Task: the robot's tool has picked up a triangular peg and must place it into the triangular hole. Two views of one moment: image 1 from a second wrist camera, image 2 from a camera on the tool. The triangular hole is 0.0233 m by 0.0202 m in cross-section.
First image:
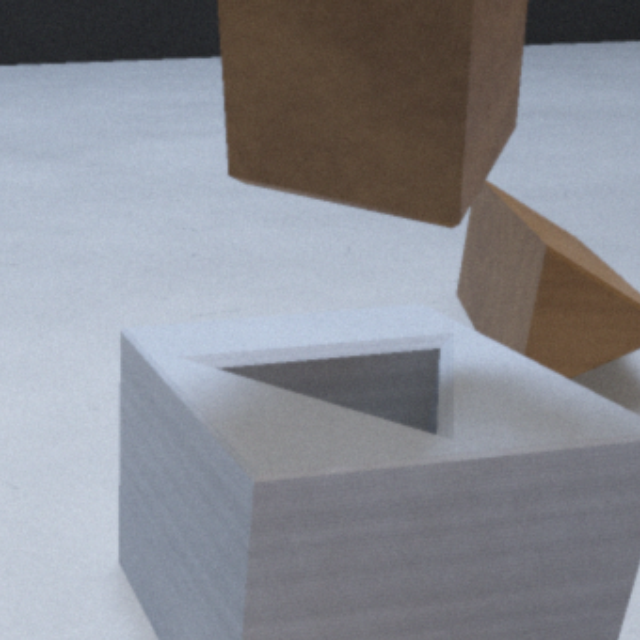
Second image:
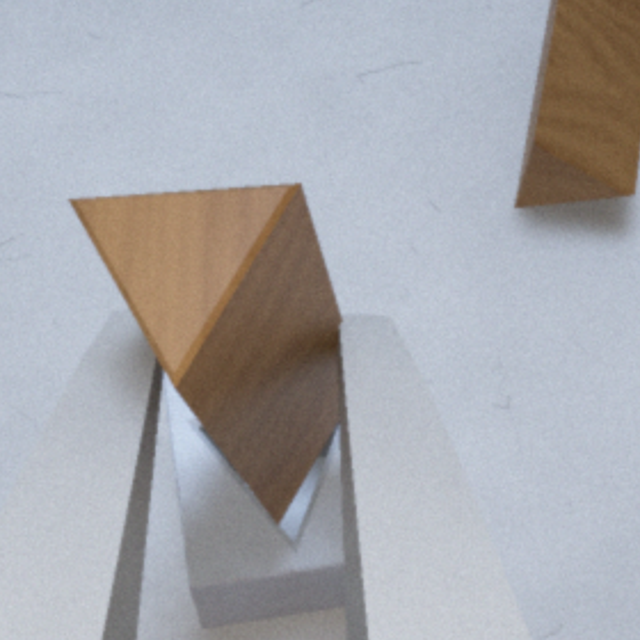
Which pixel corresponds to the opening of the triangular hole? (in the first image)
(356, 371)

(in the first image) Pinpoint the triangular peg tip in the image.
(395, 181)

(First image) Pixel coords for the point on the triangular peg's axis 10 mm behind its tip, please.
(400, 36)

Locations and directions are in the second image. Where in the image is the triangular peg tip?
(279, 431)

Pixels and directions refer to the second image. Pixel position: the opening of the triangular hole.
(279, 453)

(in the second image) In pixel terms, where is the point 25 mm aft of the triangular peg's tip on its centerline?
(247, 375)

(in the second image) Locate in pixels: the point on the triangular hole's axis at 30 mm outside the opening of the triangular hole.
(275, 373)

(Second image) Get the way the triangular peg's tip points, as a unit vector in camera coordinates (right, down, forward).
[0.19, 0.37, 0.91]

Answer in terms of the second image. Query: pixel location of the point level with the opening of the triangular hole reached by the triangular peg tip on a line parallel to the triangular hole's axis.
(281, 470)

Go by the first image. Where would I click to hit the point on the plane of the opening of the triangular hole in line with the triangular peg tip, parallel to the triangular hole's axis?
(369, 381)

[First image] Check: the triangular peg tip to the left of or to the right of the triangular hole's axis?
Right

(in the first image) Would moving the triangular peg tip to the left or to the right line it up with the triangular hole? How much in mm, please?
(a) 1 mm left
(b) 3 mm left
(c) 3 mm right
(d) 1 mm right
a

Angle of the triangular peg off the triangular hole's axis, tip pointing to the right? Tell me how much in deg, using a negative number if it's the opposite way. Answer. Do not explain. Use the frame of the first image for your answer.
6

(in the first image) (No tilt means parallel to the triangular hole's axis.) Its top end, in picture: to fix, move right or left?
right

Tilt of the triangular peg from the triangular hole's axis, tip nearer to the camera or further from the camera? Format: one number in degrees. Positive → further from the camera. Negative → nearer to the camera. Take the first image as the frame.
8

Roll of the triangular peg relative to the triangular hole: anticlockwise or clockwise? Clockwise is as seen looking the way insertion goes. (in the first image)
Clockwise

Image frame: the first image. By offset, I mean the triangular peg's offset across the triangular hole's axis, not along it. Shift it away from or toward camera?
Away
